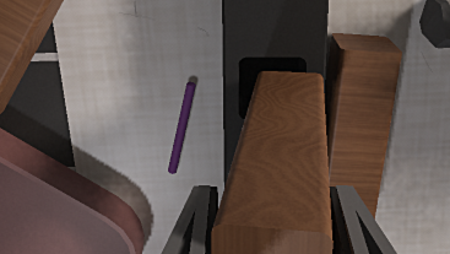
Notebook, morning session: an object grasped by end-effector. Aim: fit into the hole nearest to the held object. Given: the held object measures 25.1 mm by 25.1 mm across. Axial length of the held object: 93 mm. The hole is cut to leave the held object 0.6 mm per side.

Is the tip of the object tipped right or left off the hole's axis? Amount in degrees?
right, 7.4°

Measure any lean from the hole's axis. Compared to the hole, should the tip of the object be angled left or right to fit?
Left.

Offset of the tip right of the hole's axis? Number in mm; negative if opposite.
6

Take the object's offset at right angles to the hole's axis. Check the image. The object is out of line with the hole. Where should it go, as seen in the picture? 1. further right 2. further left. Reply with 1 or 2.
2

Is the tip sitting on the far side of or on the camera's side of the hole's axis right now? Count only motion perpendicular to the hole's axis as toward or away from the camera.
far side

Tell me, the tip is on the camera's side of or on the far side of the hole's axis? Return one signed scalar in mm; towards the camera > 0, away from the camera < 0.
-6

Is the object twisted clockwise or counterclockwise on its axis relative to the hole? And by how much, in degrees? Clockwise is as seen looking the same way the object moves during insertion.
0.0°
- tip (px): (289, 102)
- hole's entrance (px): (272, 89)
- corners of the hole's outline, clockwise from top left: (238, 57), (306, 57), (304, 119), (238, 119)
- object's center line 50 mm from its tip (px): (282, 170)
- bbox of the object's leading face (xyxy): [257, 70, 323, 133]
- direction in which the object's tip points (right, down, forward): [0.13, -0.27, 0.95]
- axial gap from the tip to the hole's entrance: 3 mm
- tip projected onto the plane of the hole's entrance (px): (288, 99)
